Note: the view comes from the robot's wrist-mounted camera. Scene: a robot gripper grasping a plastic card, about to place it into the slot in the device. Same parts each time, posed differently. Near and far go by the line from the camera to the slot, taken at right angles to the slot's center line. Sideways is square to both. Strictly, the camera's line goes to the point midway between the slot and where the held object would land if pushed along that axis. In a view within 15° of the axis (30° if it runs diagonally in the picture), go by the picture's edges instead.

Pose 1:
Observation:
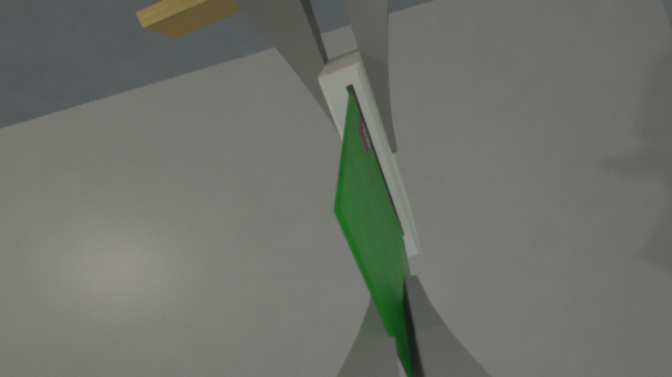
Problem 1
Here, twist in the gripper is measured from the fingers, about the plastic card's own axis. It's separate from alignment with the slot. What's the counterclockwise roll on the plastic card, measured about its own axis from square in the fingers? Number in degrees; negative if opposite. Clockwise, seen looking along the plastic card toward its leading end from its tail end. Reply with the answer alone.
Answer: 19
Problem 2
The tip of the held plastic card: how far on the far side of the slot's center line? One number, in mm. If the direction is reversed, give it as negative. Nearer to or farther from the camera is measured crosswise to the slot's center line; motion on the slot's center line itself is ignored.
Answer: 0.6
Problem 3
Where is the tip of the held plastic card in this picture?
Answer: [379, 173]
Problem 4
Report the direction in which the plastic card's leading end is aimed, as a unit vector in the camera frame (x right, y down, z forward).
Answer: [-0.05, -0.56, 0.83]
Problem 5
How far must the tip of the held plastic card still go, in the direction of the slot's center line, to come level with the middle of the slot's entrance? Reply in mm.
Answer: 2.7 mm

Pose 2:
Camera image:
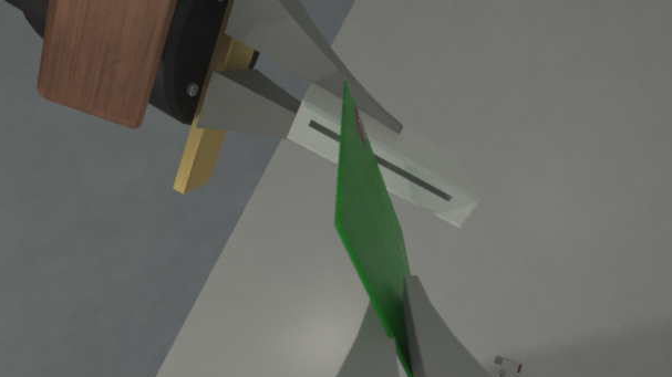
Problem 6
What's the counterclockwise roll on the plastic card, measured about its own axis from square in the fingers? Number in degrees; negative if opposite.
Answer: 20
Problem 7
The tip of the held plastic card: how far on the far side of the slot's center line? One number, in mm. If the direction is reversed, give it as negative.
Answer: -1.6
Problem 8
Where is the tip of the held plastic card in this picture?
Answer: [376, 164]
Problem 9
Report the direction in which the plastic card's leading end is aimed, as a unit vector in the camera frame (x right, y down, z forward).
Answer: [-0.07, -0.60, 0.80]
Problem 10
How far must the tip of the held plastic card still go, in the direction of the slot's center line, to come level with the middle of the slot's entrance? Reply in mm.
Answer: 3.9 mm

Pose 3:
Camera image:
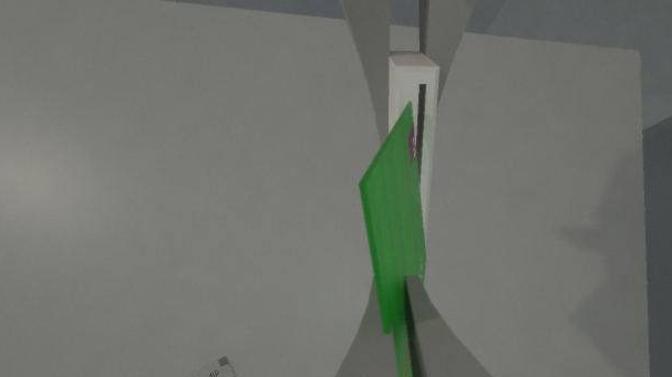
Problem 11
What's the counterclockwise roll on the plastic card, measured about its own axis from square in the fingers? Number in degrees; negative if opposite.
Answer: 8
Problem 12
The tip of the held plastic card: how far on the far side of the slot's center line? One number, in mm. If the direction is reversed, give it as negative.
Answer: 3.2
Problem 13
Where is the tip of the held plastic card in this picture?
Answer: [418, 185]
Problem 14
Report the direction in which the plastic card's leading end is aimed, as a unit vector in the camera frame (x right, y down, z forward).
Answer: [0.12, -0.50, 0.86]
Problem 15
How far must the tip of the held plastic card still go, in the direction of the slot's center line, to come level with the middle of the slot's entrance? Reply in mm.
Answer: 4.3 mm

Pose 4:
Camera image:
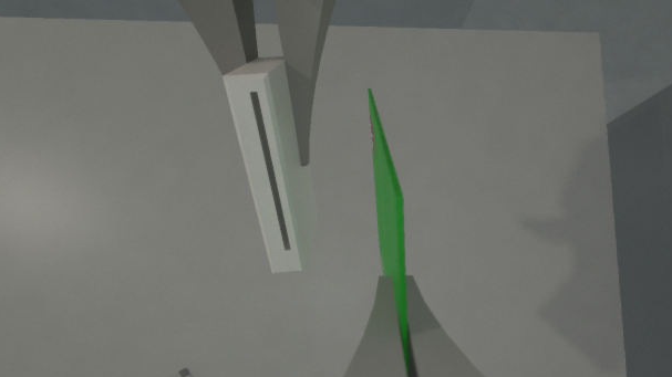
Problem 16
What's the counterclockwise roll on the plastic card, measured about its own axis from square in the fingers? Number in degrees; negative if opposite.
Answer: 4
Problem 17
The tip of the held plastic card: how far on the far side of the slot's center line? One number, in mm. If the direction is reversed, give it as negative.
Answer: -11.3
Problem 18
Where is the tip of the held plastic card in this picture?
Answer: [375, 175]
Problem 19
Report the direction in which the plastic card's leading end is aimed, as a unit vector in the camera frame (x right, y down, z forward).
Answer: [-0.08, -0.55, 0.83]
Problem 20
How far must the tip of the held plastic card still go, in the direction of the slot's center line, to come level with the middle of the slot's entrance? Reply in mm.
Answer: 2.0 mm

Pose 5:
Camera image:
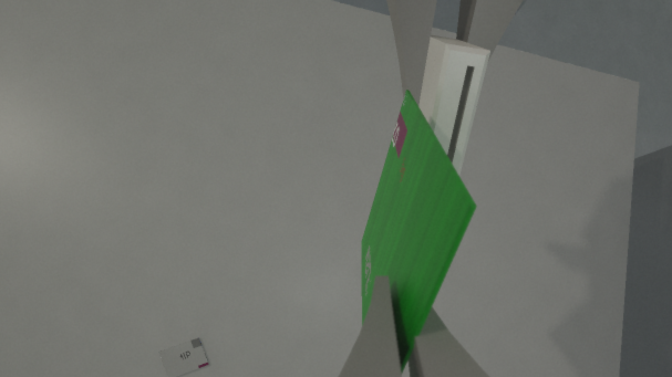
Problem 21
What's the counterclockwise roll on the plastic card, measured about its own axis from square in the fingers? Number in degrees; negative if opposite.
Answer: -16
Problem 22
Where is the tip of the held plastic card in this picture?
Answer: [382, 173]
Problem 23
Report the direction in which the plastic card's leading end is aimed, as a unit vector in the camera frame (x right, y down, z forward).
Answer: [-0.05, -0.56, 0.83]
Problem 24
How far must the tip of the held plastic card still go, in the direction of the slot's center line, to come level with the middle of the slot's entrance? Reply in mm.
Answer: 0.2 mm

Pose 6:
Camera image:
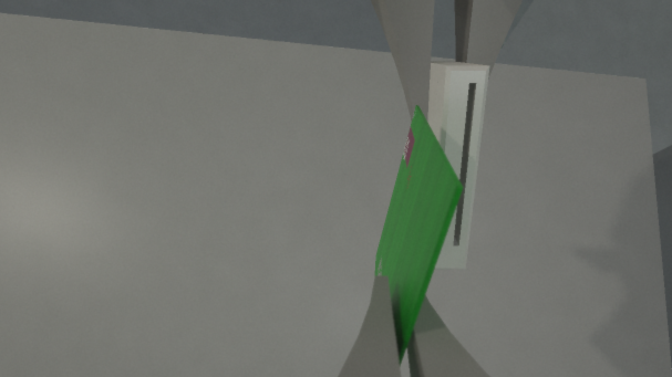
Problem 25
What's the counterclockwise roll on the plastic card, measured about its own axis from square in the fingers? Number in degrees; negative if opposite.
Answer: -14
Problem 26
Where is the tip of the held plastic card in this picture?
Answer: [395, 187]
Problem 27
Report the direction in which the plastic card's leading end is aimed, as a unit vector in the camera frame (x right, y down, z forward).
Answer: [0.00, -0.49, 0.87]
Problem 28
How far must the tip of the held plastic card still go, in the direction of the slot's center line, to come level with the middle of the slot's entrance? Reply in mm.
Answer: 0.6 mm

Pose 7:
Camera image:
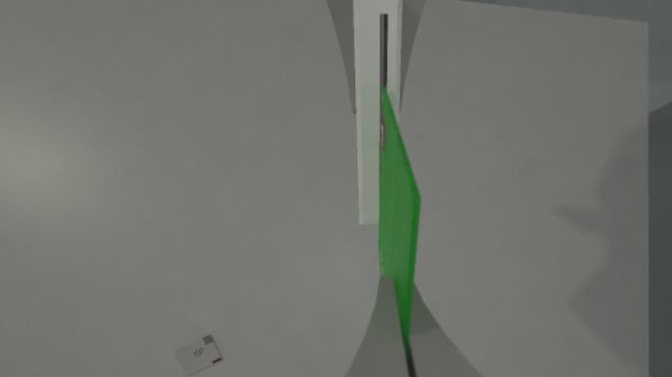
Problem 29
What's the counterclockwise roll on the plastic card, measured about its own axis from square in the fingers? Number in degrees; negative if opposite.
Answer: -1
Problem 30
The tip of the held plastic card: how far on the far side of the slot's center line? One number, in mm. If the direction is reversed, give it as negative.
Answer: 17.3
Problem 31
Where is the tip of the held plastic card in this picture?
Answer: [381, 173]
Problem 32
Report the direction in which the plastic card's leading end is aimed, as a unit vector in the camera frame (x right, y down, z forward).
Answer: [-0.05, -0.56, 0.83]
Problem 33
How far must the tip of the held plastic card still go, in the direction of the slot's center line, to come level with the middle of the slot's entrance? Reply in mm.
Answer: Hard to tell when looking along the axis: about 0 to 8 mm. A look from the side would help.

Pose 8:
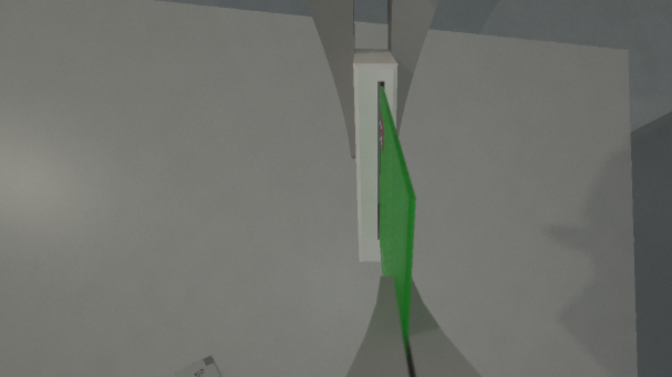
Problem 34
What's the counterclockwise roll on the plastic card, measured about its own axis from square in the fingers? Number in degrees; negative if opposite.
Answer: 0
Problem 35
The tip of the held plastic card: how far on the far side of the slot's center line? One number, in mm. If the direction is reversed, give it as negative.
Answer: 0.0
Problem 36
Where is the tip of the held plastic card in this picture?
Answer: [381, 173]
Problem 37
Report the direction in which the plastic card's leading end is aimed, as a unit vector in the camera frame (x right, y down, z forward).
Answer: [-0.05, -0.56, 0.83]
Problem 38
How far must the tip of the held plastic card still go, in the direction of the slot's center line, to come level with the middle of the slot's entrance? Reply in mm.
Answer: 4.3 mm
